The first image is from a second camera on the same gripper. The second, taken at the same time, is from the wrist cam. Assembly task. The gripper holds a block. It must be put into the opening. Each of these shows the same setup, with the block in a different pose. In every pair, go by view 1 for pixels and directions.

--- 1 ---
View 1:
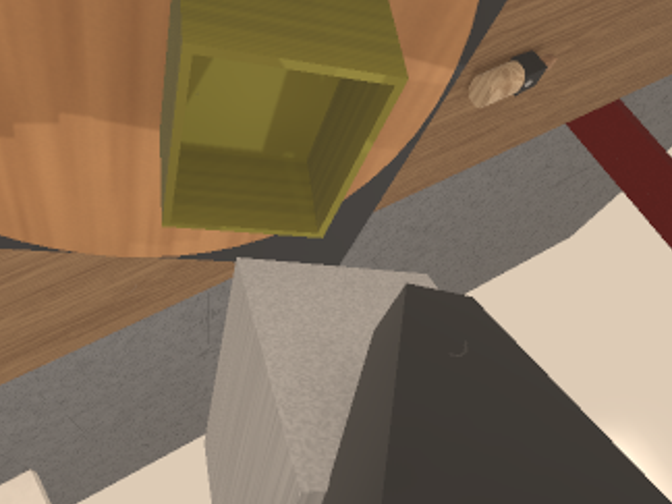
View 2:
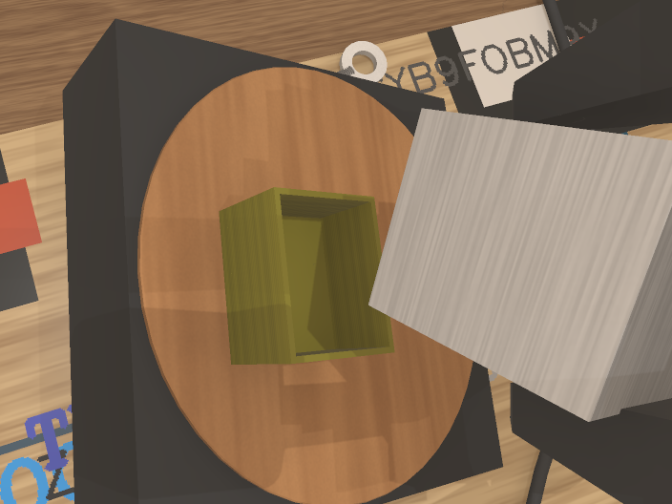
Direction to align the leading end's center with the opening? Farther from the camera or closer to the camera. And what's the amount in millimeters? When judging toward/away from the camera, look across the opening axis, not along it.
7 mm closer
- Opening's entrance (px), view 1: (268, 162)

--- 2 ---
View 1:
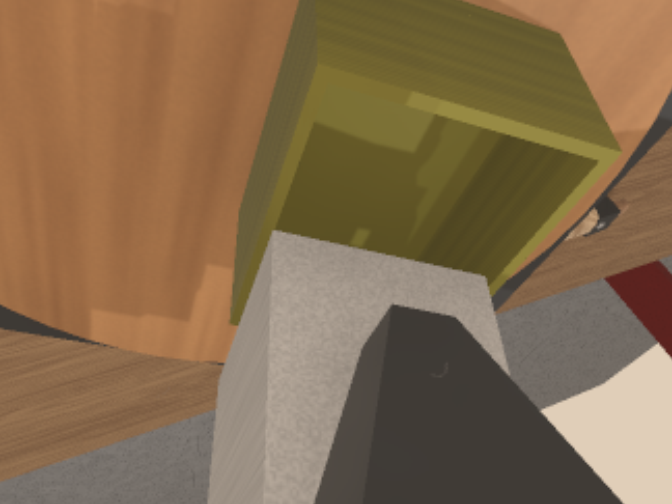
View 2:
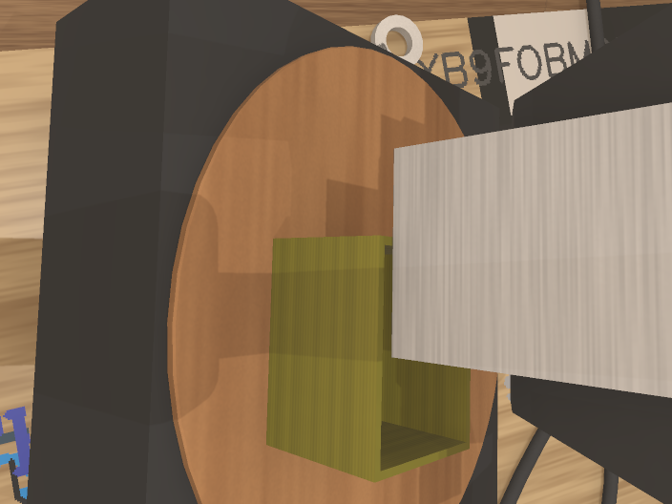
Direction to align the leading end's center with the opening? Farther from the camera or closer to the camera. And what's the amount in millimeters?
15 mm closer
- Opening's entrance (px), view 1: (391, 253)

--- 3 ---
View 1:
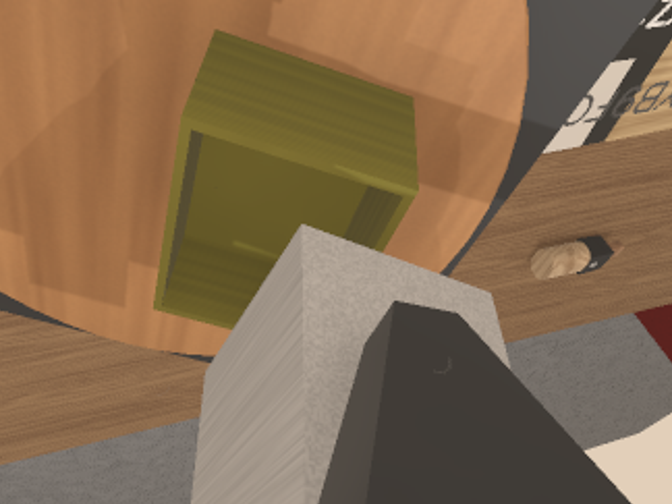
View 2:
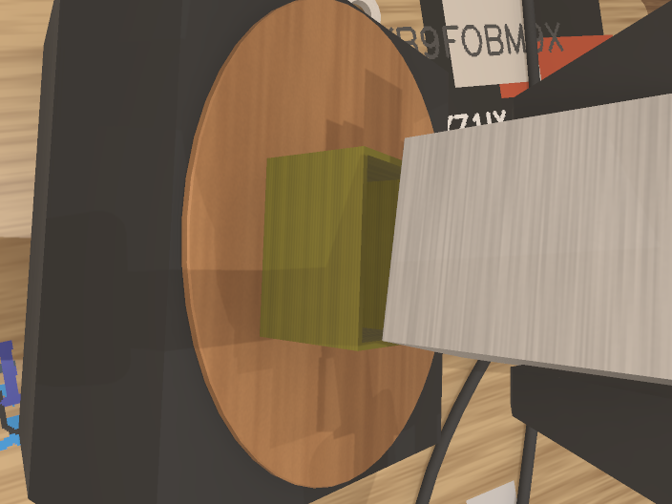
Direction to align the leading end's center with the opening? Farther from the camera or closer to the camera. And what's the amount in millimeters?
2 mm closer
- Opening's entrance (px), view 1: (266, 258)

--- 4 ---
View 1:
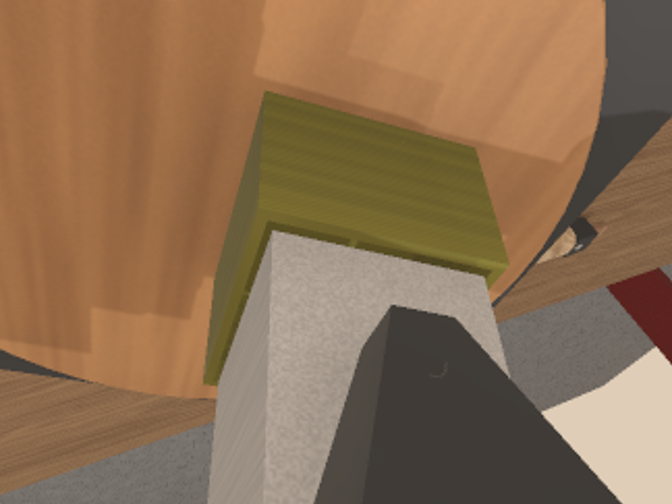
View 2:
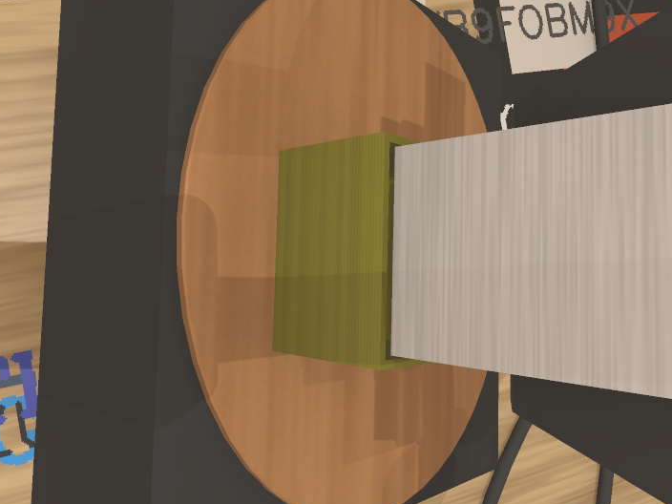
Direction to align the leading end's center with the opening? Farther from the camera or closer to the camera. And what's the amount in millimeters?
0 mm
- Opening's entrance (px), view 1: (333, 333)

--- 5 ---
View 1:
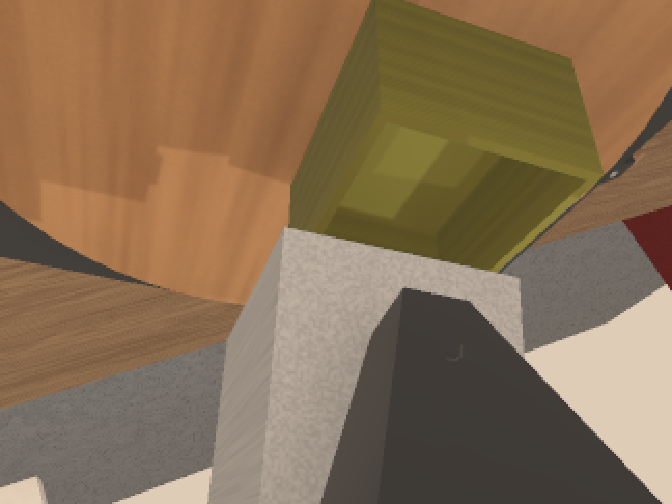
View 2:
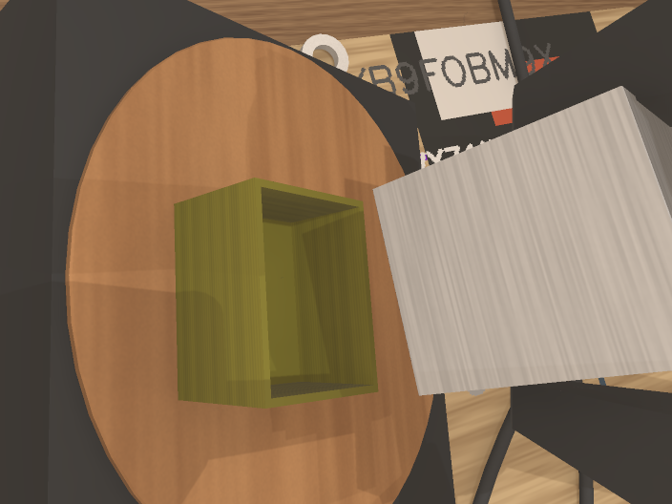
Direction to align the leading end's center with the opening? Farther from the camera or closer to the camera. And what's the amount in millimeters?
6 mm farther
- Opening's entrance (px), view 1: (421, 238)
